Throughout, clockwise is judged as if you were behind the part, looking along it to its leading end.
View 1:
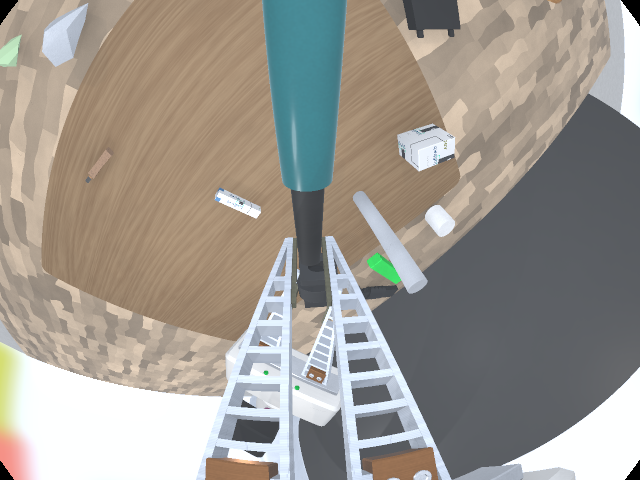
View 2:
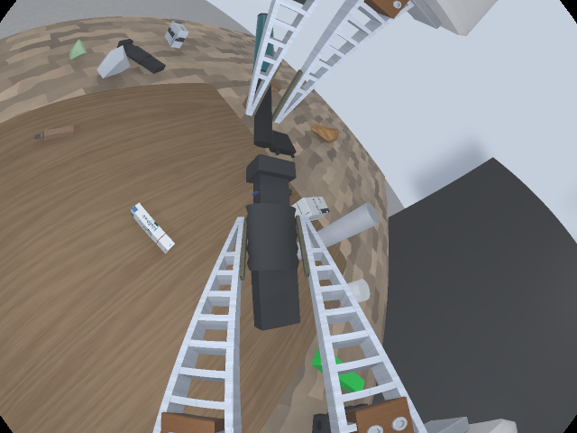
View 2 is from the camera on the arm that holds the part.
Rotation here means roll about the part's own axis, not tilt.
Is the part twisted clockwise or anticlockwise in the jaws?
Clockwise
